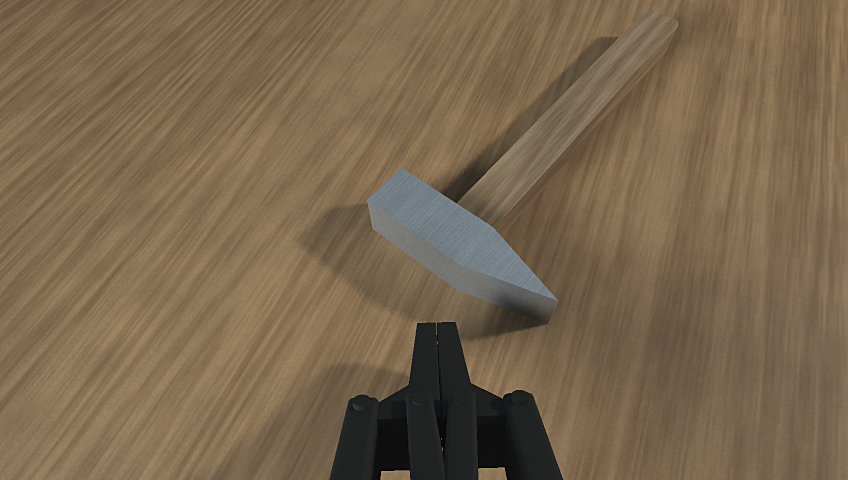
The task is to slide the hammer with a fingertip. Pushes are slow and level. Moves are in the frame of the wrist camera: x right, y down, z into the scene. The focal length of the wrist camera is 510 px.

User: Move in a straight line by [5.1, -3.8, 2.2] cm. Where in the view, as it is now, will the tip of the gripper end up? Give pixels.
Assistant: [566, 234]

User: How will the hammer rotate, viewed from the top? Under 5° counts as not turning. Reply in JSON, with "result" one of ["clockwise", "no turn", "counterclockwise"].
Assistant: {"result": "counterclockwise"}

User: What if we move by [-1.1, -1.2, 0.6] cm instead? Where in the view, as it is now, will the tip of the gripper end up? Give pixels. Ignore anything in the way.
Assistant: [406, 306]
